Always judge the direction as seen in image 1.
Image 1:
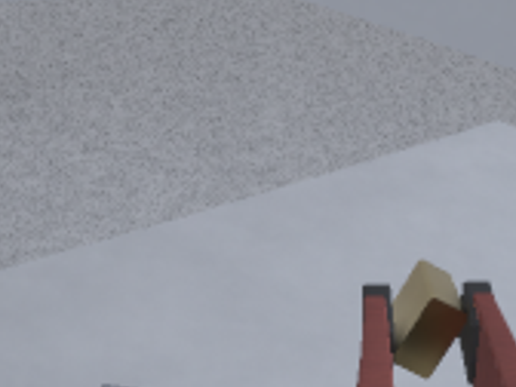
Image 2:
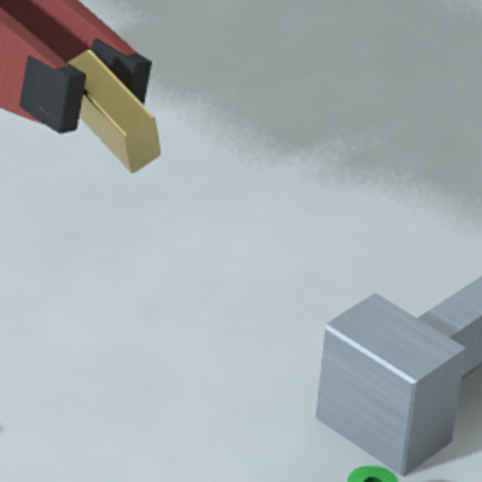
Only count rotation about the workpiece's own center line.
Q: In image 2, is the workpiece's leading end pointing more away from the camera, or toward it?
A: Toward
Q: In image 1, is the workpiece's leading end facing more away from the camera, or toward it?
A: Away
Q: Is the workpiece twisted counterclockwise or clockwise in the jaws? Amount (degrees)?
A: Clockwise, 30°
